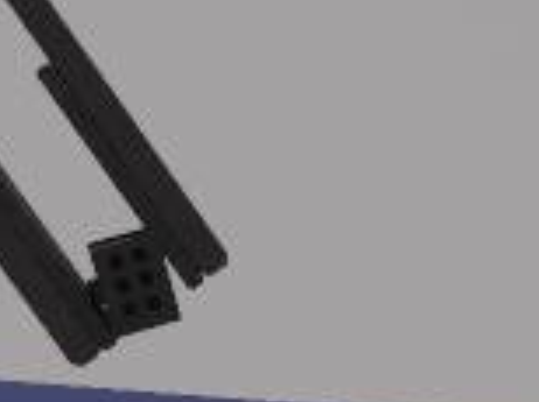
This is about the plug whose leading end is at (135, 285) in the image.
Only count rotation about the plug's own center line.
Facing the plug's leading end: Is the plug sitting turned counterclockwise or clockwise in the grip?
Clockwise
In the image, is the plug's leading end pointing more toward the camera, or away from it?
Toward
